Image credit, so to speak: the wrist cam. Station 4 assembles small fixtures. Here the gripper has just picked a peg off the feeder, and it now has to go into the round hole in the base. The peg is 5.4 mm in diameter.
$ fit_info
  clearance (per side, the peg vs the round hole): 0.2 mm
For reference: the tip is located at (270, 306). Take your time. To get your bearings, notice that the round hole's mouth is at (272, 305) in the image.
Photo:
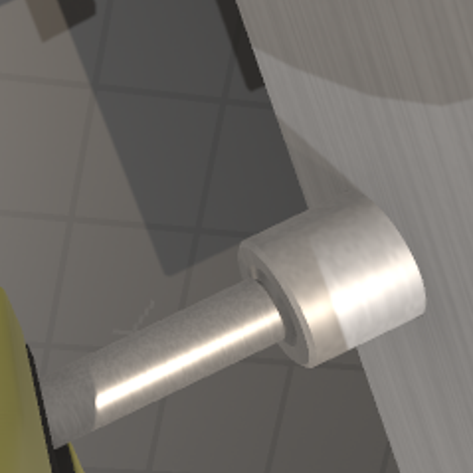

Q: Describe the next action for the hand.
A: It's lined up and straight, so push it straight in.
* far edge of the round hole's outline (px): (263, 309)
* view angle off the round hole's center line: 75 degrees

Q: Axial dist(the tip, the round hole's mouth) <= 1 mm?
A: yes
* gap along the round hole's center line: 0.2 mm
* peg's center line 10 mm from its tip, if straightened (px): (158, 360)
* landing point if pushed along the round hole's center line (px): (272, 305)
